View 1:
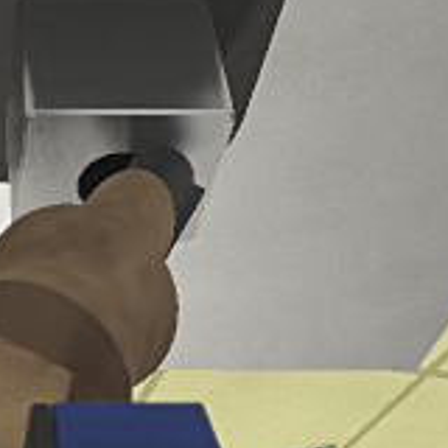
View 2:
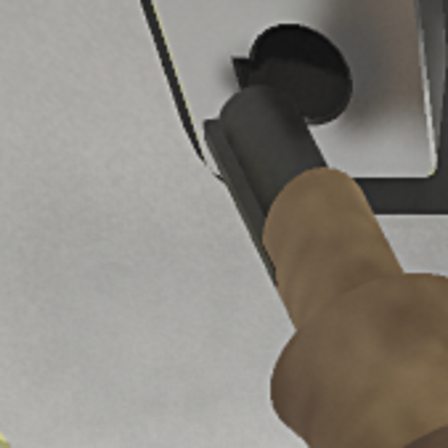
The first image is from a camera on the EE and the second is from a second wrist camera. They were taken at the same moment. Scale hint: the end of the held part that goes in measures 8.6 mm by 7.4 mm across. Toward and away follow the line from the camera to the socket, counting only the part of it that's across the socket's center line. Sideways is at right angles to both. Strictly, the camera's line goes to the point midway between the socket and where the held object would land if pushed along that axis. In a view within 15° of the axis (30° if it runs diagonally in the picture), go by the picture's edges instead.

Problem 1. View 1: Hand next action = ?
Swing the held part's tail end 21 degrees right and 22 degrees away from the camera, pivoting on its tip. Roll it 10 degrees counterclockwise, as seen from its tail end. Move the held part 5 mm left and 1 mm away from the camera. Then push it straight in.
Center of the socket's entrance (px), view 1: [116, 183]
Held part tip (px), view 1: [161, 176]
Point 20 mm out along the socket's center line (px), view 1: [136, 325]
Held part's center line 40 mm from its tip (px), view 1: [19, 390]
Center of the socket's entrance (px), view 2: [300, 76]
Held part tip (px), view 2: [257, 120]
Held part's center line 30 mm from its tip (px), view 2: [394, 393]
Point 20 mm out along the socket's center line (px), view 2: [265, 224]
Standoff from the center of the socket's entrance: 2 mm
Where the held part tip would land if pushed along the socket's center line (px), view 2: [260, 107]
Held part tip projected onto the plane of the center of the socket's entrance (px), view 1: [159, 164]
